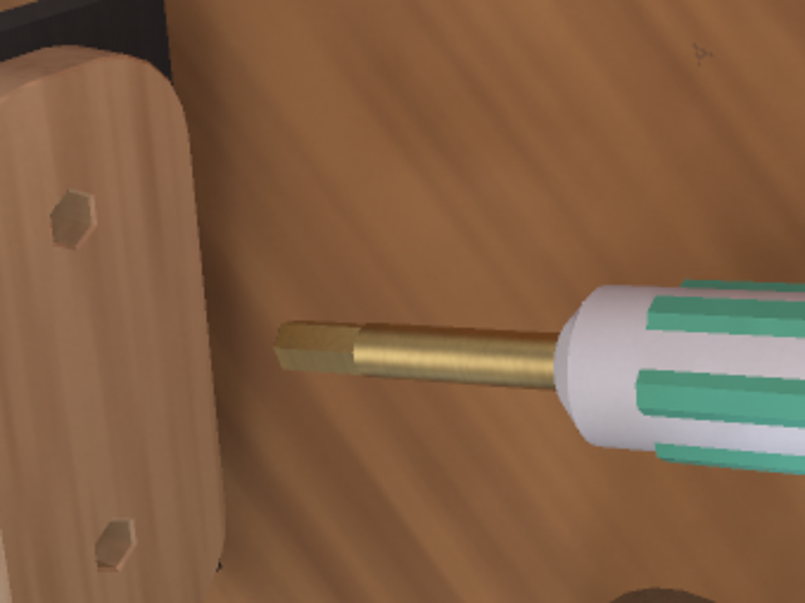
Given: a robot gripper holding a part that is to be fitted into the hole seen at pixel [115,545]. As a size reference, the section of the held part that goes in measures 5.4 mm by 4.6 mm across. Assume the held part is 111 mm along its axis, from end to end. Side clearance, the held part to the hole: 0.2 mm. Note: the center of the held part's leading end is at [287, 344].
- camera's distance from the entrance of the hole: 18.8 cm
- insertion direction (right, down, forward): [-0.87, -0.18, 0.46]
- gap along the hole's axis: 18.3 mm
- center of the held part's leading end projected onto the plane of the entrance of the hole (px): [151, 306]
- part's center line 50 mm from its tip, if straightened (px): [741, 469]
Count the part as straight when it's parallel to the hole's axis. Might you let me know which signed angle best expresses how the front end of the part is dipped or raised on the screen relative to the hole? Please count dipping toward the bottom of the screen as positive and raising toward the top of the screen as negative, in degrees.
+9°
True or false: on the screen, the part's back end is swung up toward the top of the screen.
True
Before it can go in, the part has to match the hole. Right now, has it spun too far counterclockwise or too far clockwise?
counterclockwise
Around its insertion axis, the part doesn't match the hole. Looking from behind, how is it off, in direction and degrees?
Counter-clockwise by 14°
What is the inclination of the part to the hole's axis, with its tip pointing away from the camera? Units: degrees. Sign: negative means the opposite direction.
3
